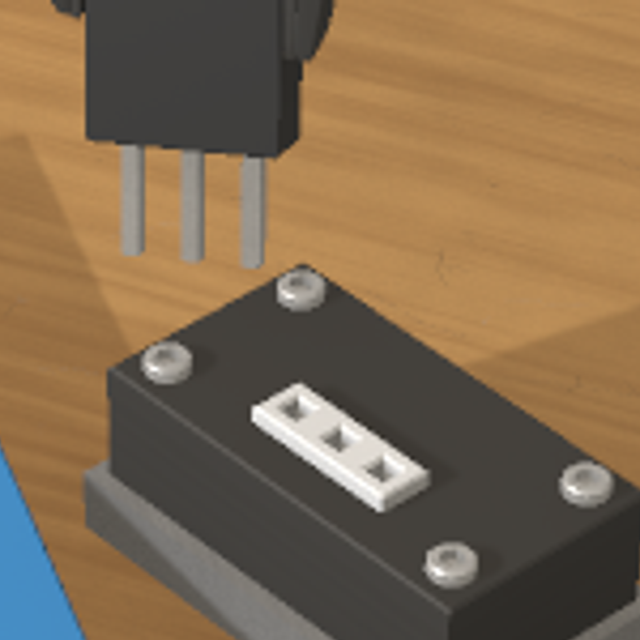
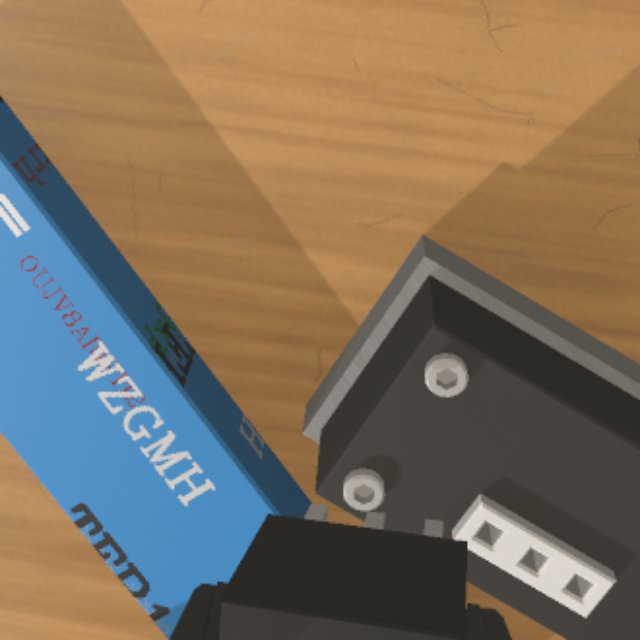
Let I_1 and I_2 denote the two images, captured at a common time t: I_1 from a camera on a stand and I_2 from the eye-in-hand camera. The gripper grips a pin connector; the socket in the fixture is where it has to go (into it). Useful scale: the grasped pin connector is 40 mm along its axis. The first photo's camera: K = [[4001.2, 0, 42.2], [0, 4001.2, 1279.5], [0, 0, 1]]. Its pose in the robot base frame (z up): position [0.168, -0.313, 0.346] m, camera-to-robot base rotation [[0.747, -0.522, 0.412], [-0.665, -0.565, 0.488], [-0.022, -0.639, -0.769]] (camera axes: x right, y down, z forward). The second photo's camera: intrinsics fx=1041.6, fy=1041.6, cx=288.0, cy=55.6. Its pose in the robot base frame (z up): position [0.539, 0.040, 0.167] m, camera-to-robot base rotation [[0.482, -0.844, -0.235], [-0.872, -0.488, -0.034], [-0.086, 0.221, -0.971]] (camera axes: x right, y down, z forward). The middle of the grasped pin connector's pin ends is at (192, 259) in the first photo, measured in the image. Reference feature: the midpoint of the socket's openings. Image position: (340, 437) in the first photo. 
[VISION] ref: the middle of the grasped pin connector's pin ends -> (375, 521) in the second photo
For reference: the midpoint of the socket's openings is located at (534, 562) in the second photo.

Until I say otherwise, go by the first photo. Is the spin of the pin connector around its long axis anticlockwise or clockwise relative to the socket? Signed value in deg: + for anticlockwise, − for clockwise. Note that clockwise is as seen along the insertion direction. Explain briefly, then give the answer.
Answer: Across its tip, its midline runs from (124, 251) to (262, 266)
Matched to the socket, that would run from (145, 242) to (241, 276)
So it's rolled about 29° anticlockwise
Answer: 29
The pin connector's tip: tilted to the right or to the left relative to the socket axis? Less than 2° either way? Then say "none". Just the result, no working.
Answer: none
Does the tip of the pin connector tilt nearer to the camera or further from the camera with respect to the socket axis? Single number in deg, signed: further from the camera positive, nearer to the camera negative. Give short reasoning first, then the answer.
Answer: Tip at (192, 259)
30 mm back along its center line: (194, 17)
If it were straight, that would be at (194, 50)
The difference has a component of 44.5 px further from the camera
At about 4.72 px/mm, that's 44.5 / 4.72 = 9.4 mm
Its tail end leans asin(9.4 / 30) = 18° that way, so its tip points nearer to the camera
Answer: -18
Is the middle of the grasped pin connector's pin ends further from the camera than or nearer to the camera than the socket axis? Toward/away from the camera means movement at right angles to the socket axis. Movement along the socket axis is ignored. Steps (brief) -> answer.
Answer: The first photo: tip at (192, 259), socket at (340, 437)
The second photo: tip at (375, 521), socket at (534, 562)
Let g be the gap along the axis, d the offset away from the first photo's camera, and s the offset to the right in the first photo
s ≈ -19.0 mm
In the first photo it looks 21.5 mm out along the axis: 0.78 g + 0.62 d + 0.01 s = 21.5
In the second photo it looks -7.7 mm out along the axis: 0.63 g - 0.78 d - 0.05 s = -7.7
Solving: g = 11.6 mm, d = 20.4 mm
Answer: Further
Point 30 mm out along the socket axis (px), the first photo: (349, 236)
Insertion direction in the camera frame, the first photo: [0.02, 0.64, 0.77]
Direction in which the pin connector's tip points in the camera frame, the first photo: [0.02, 0.85, 0.53]
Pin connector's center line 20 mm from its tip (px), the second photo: (359, 580)
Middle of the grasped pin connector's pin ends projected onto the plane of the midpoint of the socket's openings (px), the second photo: (376, 470)
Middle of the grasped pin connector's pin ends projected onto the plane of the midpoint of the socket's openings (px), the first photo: (192, 334)
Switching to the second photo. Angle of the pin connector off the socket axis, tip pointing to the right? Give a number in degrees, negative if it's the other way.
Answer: 3
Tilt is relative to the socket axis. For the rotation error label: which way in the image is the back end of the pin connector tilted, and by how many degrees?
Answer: Left, 3°
